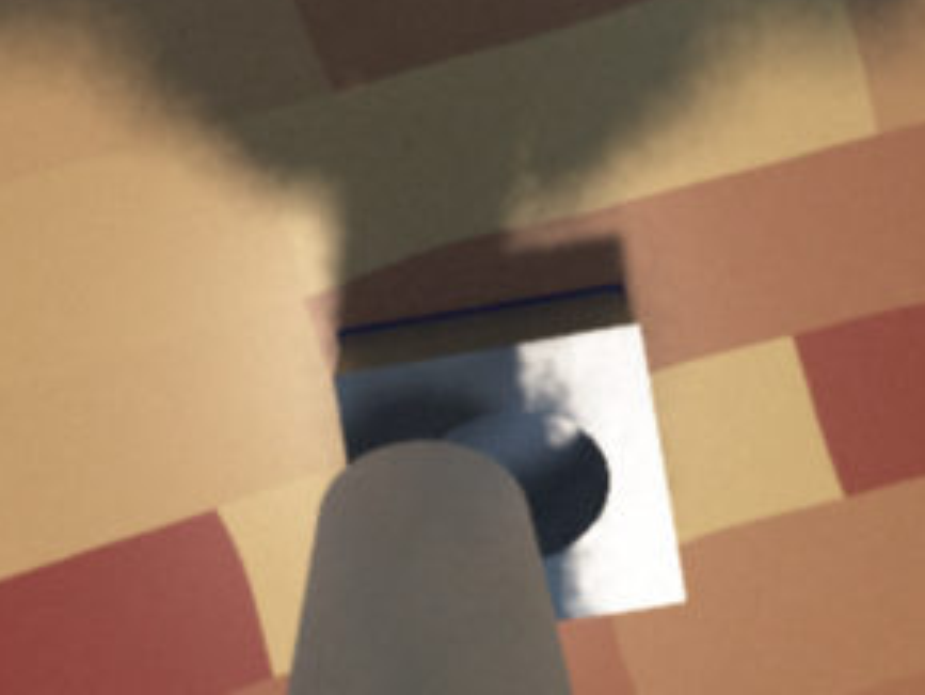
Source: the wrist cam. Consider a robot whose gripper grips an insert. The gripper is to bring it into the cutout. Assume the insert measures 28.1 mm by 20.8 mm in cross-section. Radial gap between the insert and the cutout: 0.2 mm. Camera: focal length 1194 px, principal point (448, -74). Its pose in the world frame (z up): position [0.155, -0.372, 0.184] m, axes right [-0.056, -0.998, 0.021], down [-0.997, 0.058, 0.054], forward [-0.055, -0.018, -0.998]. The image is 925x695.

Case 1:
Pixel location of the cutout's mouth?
(511, 488)
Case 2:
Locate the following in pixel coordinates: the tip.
(423, 521)
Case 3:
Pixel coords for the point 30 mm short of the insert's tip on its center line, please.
(427, 641)
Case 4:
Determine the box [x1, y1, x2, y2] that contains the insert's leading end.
[318, 441, 528, 602]
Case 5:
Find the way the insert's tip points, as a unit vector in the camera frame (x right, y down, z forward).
[-0.03, 0.07, 1.00]
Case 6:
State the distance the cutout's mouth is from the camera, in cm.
18.6 cm
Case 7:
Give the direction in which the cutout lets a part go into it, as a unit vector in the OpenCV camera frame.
[-0.01, 0.03, 1.00]
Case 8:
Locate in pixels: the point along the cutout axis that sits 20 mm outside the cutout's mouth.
(521, 559)
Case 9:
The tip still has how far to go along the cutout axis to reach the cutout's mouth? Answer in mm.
10.6 mm
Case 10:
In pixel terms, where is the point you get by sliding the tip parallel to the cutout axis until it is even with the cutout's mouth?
(424, 486)
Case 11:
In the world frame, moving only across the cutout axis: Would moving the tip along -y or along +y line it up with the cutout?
-y
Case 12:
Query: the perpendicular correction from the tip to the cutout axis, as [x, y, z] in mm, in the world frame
[-1.1, -12.2, 0.2]
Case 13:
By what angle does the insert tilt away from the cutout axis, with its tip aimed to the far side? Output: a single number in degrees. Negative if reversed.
+2
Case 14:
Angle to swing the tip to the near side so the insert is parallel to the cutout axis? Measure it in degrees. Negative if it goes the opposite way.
+2
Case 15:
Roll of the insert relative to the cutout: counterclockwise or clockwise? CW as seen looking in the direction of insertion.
clockwise
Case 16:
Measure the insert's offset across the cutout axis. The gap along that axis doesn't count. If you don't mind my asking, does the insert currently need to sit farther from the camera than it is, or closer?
farther
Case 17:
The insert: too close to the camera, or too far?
Too close
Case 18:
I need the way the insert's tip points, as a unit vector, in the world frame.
[-0.12, 0.02, -0.99]
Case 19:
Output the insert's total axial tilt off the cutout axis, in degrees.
3 deg
